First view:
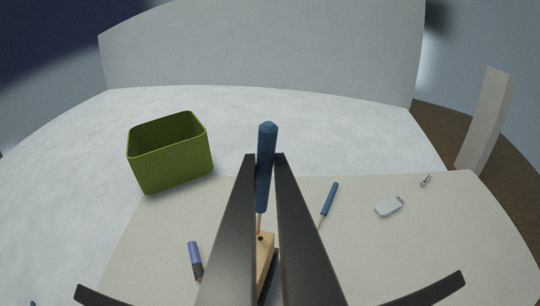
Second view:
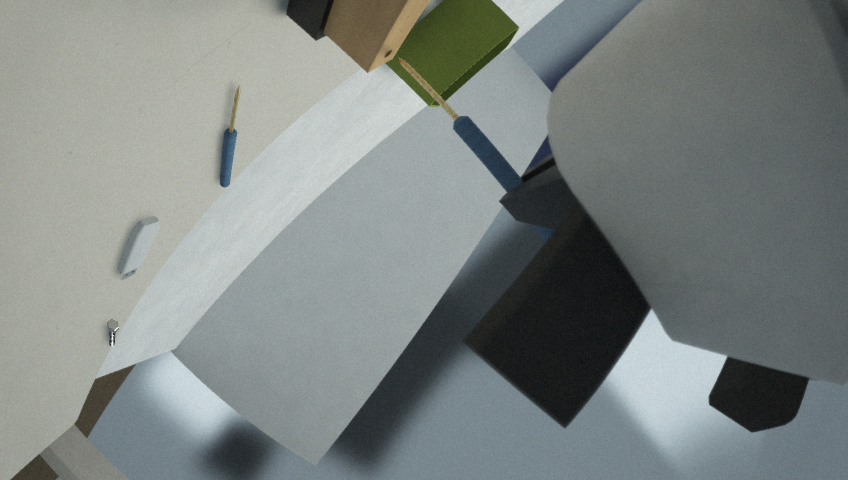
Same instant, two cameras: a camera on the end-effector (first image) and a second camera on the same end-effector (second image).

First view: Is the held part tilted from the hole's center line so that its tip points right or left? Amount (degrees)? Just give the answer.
Left, 5°
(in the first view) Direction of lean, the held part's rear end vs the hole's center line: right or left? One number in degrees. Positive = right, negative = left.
+5
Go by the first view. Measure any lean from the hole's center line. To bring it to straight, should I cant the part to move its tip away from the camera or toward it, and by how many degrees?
Tip toward the camera, 8°
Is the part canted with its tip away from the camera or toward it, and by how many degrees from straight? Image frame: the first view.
Tip away from the camera, 8°
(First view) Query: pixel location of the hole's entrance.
(260, 238)
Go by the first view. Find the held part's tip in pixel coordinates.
(257, 235)
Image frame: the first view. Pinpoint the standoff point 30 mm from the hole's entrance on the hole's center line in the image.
(258, 214)
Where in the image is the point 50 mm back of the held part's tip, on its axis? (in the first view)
(261, 197)
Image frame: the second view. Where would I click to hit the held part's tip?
(398, 57)
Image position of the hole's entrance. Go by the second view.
(388, 53)
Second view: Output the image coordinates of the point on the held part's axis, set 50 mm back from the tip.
(479, 144)
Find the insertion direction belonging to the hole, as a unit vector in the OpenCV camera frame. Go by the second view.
[-0.69, -0.70, -0.20]
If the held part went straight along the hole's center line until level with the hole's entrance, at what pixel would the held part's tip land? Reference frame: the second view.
(391, 51)
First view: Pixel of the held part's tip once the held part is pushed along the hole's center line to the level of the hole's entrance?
(257, 238)
